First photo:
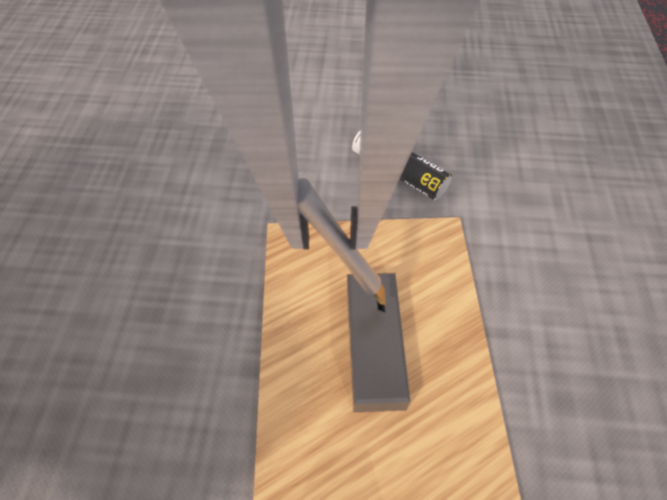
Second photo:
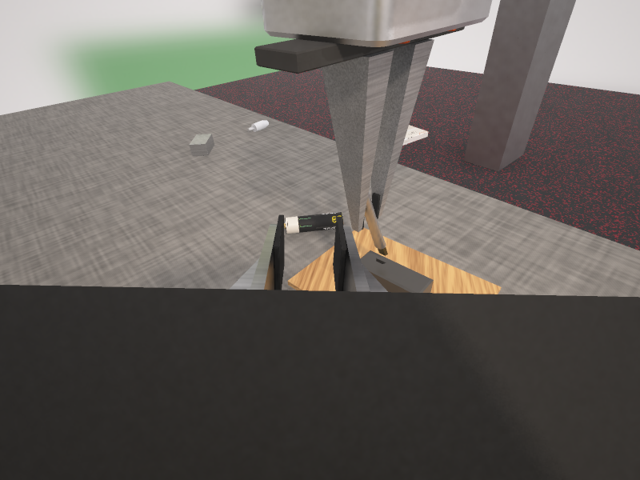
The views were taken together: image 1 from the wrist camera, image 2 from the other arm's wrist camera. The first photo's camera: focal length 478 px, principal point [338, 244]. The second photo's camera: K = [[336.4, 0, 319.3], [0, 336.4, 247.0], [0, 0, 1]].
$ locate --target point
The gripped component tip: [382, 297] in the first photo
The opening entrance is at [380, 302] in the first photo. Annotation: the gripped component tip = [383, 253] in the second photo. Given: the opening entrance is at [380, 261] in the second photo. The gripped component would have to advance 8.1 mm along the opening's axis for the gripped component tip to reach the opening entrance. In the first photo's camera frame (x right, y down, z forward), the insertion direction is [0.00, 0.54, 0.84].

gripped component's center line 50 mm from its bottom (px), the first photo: [325, 223]
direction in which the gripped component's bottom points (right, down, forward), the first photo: [0.40, 0.50, 0.77]
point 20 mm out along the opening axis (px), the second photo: [382, 238]
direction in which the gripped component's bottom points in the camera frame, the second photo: [0.33, 0.53, 0.78]
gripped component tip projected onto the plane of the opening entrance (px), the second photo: [382, 262]
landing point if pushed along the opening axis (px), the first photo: [381, 306]

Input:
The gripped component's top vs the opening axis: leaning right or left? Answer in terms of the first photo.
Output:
left

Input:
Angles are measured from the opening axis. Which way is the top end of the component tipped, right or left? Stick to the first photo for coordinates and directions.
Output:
It's tipped left.

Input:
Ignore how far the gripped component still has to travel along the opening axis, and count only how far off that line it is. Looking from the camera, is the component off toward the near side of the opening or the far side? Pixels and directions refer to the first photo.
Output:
Near side

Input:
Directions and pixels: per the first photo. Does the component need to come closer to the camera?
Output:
No.

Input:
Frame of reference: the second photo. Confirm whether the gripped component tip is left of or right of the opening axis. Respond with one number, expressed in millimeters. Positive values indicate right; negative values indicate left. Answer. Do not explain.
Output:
1.4

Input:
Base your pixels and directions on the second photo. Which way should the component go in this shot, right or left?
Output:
It should go left.
